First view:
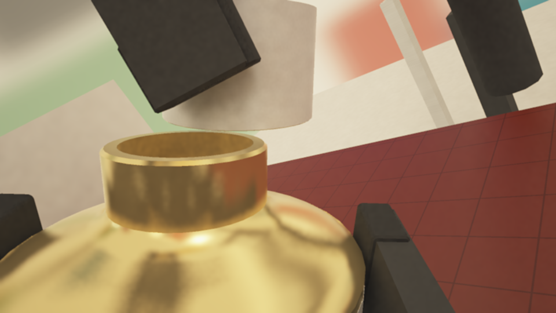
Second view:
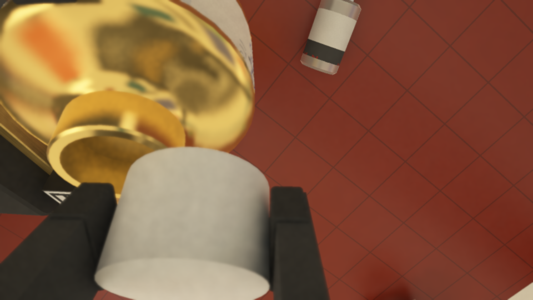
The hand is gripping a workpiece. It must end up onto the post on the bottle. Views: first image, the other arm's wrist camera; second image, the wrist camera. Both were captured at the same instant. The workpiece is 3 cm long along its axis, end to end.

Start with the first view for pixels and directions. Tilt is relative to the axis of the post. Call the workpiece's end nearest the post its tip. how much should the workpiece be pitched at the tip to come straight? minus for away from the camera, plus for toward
+4°
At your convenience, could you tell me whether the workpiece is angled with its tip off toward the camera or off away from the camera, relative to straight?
Away
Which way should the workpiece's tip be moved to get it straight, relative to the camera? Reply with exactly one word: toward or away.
toward
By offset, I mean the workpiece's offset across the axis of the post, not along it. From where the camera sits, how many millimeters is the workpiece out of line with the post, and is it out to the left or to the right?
13.6 mm, to the right
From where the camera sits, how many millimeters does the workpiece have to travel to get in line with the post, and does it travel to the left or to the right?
13.6 mm, to the left
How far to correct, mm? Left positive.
13.6 mm
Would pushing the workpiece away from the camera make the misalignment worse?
Yes
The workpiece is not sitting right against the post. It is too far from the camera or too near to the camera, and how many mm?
Too far from the camera, by 21.3 mm.
